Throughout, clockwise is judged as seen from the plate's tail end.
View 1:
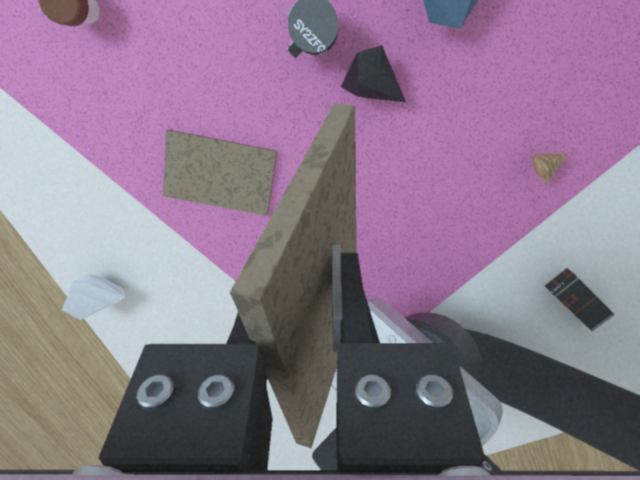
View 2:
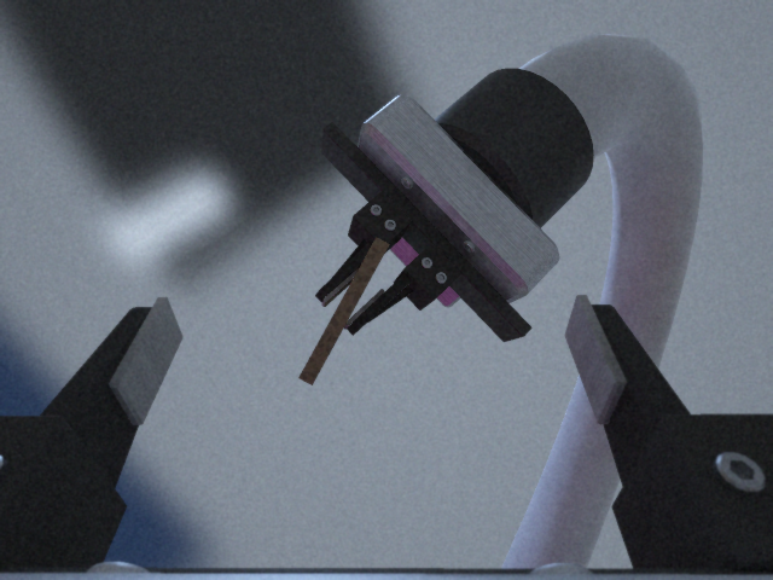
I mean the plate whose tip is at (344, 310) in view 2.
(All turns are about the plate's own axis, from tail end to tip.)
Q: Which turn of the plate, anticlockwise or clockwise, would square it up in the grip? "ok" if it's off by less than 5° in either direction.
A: Anticlockwise
